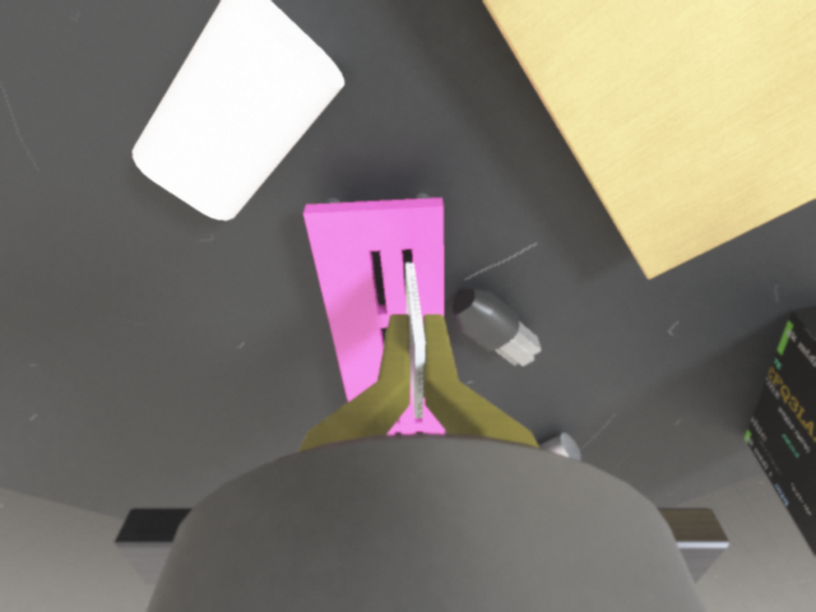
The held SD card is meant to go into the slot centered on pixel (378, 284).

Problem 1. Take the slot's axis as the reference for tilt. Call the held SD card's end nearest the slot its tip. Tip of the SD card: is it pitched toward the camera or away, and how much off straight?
Away, 6°
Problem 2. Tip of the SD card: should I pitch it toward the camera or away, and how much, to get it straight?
Toward, 6°
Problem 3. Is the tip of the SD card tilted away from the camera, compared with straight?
Yes
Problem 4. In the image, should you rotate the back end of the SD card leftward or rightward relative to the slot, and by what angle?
Leftward, 3°
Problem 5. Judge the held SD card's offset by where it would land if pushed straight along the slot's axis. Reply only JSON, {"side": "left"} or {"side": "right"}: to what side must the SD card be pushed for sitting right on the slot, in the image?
{"side": "left"}
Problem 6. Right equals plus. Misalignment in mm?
9 mm
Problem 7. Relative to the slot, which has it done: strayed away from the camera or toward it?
toward
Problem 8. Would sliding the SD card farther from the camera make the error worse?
No
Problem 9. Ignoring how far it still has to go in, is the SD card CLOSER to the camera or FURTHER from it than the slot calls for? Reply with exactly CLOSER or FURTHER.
CLOSER
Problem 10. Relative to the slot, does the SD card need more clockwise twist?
No.
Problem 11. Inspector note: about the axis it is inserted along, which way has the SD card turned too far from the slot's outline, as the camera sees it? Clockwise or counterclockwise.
clockwise
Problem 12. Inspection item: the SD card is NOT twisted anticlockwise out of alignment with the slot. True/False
True
